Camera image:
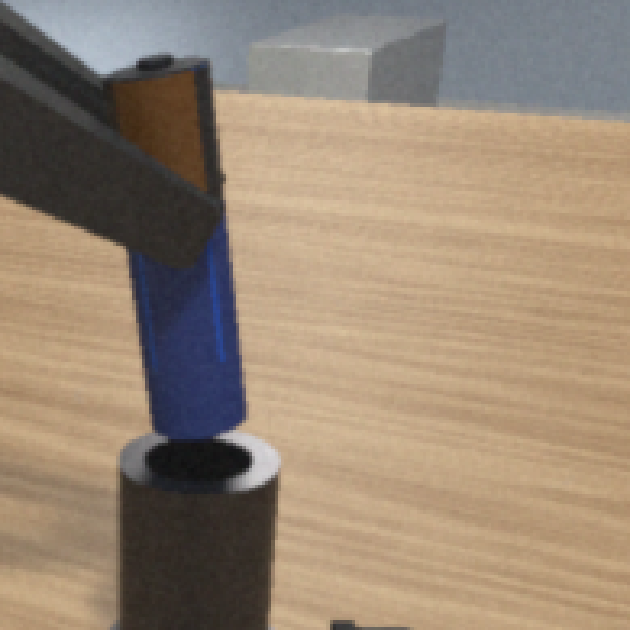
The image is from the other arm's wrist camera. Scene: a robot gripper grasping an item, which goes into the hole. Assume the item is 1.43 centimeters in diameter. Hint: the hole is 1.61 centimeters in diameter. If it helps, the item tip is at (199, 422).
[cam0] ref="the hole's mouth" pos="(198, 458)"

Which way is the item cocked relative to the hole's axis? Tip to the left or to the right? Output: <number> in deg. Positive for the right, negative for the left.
8
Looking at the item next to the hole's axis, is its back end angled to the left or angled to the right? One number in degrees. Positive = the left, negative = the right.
8
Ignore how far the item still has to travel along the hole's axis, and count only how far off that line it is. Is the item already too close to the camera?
No
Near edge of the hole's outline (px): (197, 482)
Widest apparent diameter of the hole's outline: 110 px
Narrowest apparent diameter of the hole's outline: 46 px
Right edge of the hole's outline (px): (254, 460)
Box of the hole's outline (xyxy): [143, 436, 254, 482]
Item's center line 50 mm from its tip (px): (155, 67)
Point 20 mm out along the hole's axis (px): (202, 327)
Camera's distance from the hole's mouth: 19.4 cm
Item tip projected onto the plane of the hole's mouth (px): (198, 444)
